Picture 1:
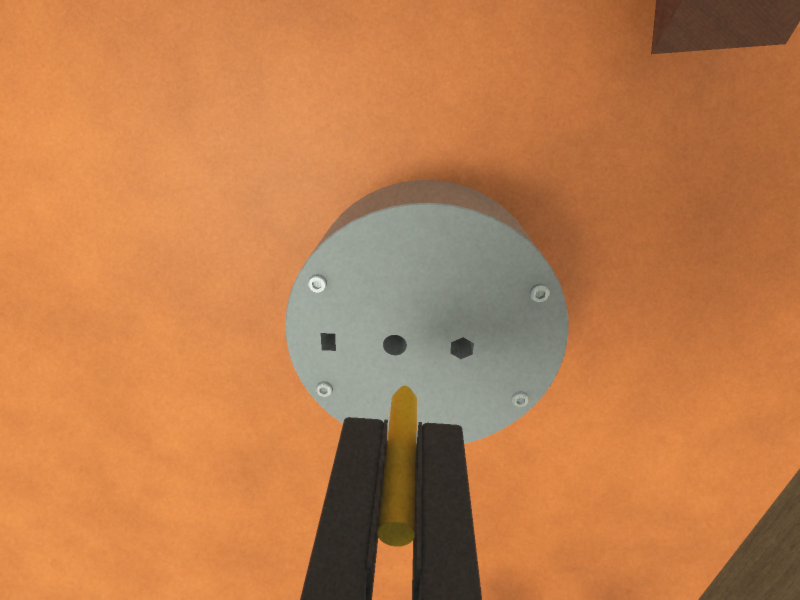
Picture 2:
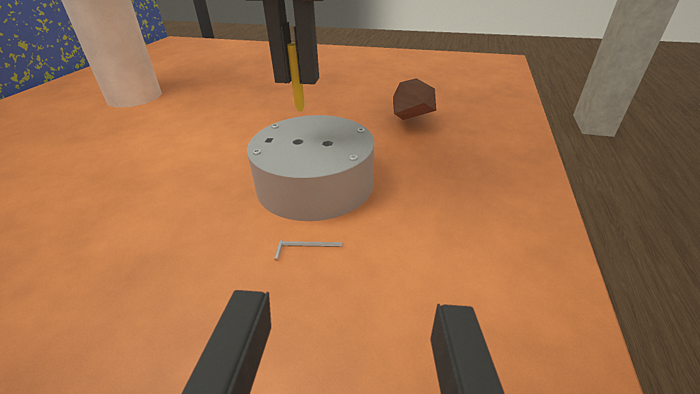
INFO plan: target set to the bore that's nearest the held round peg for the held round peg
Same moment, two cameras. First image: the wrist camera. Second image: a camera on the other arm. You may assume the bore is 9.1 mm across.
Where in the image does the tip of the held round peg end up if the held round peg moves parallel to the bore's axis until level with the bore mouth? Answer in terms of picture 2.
(303, 141)

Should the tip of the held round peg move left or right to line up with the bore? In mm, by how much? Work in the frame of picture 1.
left, 5 mm

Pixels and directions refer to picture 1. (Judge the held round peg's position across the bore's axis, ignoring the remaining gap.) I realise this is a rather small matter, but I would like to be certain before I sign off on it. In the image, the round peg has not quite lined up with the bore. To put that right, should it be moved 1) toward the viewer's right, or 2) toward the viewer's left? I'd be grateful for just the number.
2

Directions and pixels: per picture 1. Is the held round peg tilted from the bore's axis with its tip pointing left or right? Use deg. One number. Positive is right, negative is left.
0

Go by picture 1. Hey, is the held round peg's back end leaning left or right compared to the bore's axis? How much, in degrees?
0°

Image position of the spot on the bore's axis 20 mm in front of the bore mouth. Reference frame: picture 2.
(295, 119)

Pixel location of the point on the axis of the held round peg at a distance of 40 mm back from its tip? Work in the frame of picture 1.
(398, 496)

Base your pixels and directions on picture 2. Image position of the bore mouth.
(298, 141)

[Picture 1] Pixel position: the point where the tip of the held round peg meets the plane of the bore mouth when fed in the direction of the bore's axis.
(407, 344)

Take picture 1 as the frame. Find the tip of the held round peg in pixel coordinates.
(405, 390)

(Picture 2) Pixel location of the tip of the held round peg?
(300, 110)

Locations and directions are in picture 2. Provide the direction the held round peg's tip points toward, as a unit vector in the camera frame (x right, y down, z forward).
[0.02, 0.79, 0.61]

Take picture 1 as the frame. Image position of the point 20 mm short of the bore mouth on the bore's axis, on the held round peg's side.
(391, 376)

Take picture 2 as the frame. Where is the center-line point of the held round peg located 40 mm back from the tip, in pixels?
(294, 58)

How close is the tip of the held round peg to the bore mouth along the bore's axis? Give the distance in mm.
28 mm

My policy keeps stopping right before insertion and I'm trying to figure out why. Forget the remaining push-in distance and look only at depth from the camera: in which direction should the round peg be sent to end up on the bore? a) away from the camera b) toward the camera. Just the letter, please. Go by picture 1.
a

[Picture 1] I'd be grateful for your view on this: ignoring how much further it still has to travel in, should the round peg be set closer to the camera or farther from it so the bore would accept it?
farther

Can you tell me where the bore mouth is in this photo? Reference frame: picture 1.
(394, 345)
